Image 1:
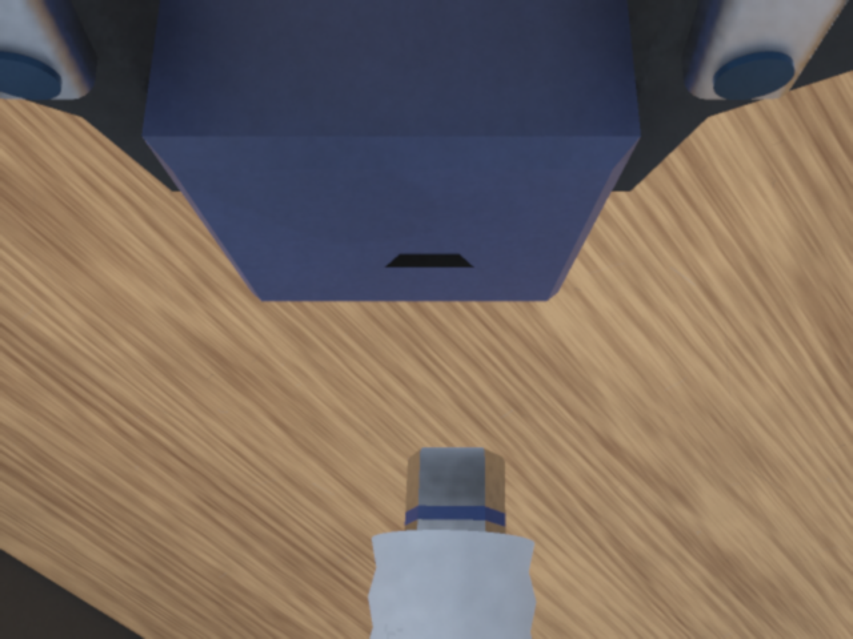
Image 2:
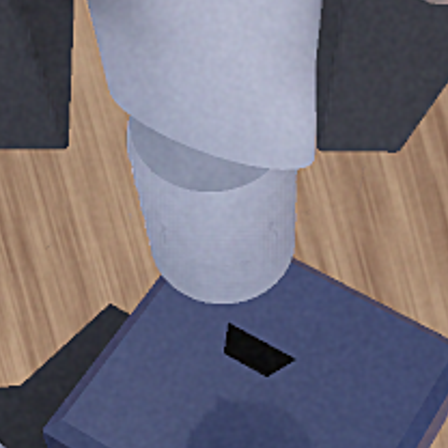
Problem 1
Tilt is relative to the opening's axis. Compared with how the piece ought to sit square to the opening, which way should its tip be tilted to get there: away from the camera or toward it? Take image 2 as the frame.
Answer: Toward it
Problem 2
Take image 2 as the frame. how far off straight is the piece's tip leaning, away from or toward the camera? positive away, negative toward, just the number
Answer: +7°
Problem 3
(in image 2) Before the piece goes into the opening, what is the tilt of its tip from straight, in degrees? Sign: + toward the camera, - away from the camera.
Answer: -7°
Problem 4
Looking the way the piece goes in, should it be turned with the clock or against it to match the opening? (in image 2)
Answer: With it
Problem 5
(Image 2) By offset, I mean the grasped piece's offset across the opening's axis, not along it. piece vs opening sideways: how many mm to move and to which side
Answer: 2.9 mm, right
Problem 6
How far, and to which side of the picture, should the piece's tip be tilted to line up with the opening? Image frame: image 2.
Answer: 2° to the left
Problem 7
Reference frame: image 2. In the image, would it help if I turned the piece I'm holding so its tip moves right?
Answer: No
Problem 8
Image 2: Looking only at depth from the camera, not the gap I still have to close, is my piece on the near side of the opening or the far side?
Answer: It's on the near side.
